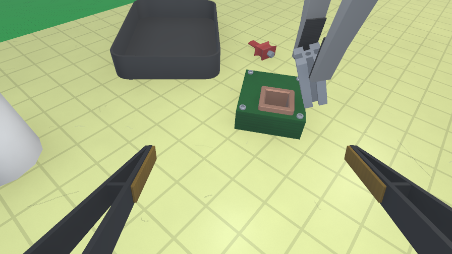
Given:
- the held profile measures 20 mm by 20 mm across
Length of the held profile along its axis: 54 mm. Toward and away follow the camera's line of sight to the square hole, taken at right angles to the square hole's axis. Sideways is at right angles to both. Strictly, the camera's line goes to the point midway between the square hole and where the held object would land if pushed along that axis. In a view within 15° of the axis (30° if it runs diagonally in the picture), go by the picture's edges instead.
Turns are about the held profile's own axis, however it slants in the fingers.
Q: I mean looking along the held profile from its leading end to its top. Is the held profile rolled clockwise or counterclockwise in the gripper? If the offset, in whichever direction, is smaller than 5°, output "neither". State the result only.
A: Counterclockwise

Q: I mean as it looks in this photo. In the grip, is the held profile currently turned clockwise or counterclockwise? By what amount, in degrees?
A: 17° clockwise
